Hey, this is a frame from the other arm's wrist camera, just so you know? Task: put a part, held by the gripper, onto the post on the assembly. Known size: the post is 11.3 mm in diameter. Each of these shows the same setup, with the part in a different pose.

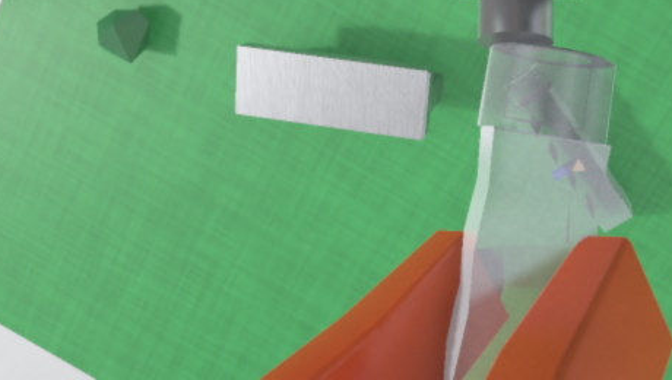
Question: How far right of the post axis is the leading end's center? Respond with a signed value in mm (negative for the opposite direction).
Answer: 5.5
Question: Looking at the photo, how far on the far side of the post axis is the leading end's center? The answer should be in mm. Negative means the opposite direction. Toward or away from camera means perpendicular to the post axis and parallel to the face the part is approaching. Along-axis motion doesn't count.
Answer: 0.2
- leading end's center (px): (552, 56)
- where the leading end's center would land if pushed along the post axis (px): (552, 43)
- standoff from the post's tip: 2.0 mm

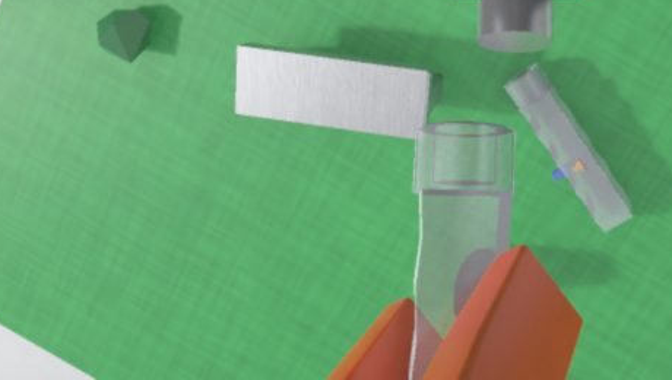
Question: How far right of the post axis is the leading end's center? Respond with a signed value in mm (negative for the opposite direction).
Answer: -7.8
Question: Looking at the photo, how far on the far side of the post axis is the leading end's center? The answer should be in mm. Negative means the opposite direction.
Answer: 29.8
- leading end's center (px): (465, 129)
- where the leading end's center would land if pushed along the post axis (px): (467, 84)
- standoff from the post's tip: 8.8 mm

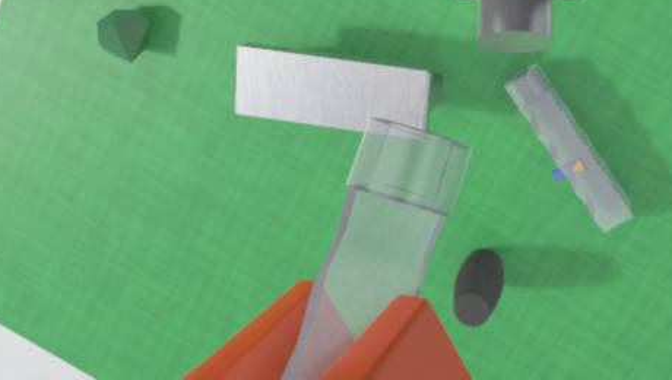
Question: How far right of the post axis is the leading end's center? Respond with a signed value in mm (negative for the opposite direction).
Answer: -14.3
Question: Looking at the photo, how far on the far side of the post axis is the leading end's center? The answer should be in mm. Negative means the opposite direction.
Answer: 21.7
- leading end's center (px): (421, 133)
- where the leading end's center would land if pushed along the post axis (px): (425, 72)
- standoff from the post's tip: 10.9 mm

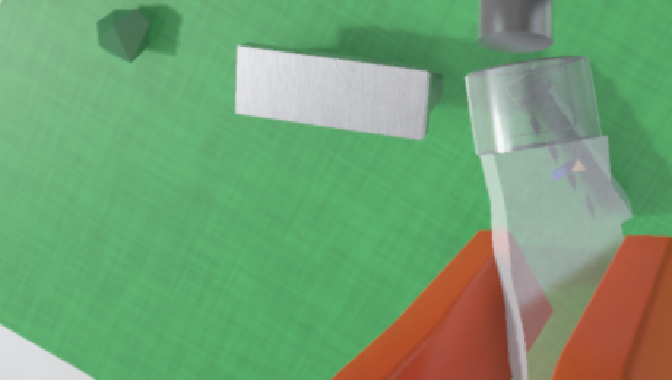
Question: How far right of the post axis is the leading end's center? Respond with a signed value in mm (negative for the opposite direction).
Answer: 1.7
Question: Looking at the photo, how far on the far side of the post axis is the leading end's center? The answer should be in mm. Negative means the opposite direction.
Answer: 2.0
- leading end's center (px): (526, 66)
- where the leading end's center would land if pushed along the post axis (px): (526, 46)
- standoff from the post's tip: 3.2 mm

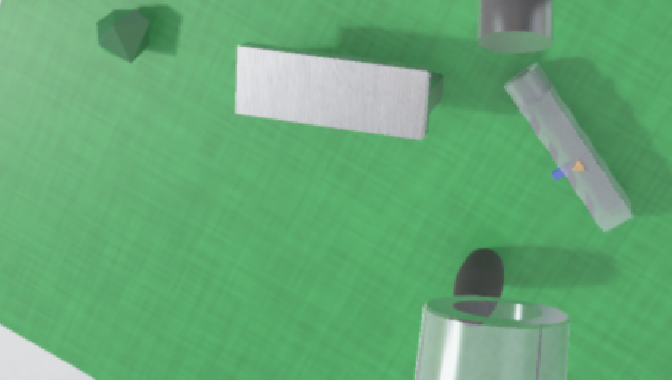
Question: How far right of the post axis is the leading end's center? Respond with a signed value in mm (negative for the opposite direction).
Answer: -1.7
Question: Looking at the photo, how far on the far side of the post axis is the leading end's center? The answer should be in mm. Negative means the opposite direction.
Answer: -1.9
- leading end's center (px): (497, 309)
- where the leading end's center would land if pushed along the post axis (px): (503, 38)
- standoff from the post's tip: 35.8 mm

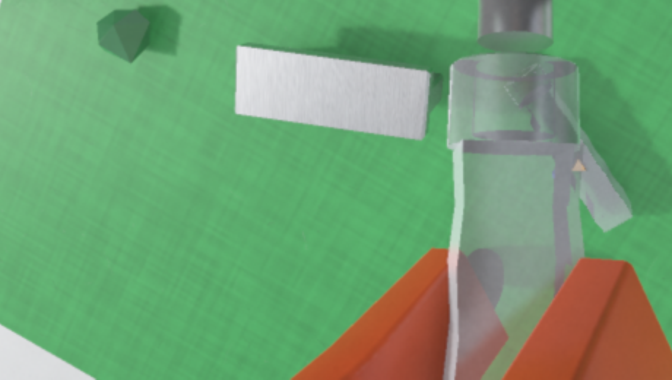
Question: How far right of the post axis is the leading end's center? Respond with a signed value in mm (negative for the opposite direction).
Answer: 0.0
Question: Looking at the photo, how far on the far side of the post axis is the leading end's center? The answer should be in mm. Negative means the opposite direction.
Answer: 0.0
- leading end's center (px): (514, 68)
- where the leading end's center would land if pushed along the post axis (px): (515, 42)
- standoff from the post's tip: 3.9 mm

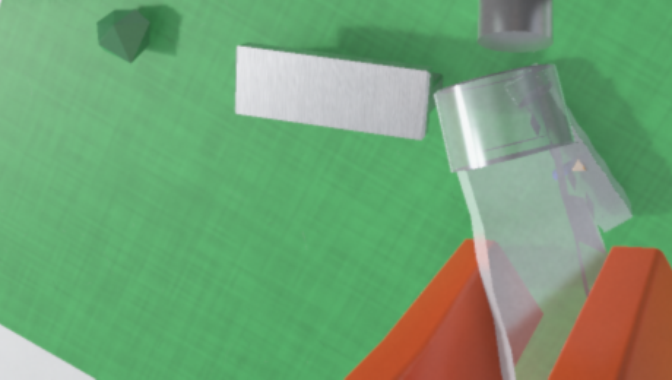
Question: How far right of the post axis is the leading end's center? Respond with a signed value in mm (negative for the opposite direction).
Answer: -2.9
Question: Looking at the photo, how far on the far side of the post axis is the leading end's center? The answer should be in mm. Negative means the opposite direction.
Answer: 2.6
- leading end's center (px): (494, 79)
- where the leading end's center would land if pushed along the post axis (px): (495, 46)
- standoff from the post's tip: 5.0 mm

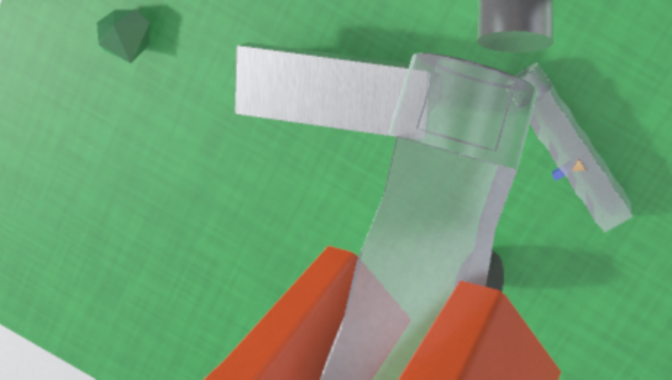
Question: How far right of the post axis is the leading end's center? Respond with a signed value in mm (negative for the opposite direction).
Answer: -5.6
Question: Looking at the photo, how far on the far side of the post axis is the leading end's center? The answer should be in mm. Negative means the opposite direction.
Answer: -0.9
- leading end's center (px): (476, 72)
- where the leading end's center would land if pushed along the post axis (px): (477, 39)
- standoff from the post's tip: 4.9 mm
